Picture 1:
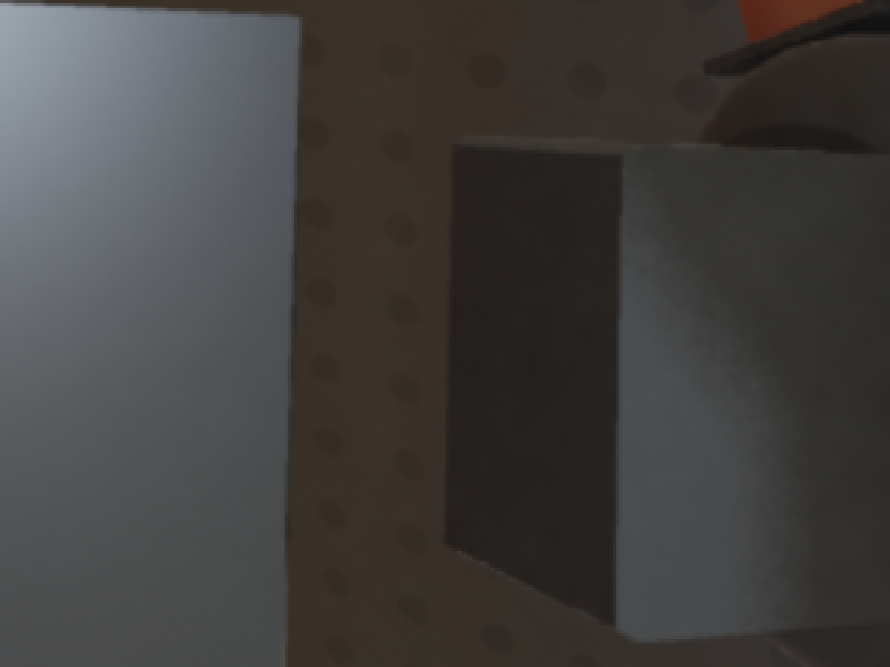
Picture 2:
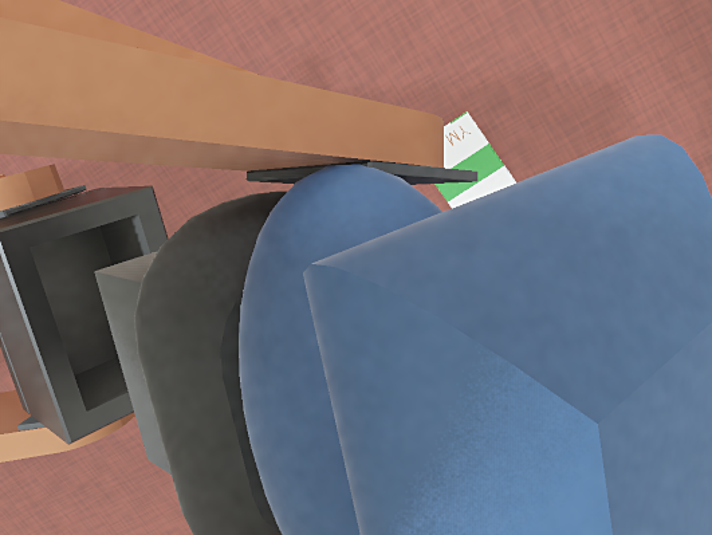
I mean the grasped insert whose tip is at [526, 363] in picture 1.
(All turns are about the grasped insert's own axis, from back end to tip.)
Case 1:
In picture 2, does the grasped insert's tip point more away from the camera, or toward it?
Away

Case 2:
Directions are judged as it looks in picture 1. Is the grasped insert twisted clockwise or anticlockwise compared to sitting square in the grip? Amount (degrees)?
Clockwise, 16°

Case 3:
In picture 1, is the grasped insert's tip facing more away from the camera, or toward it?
Toward
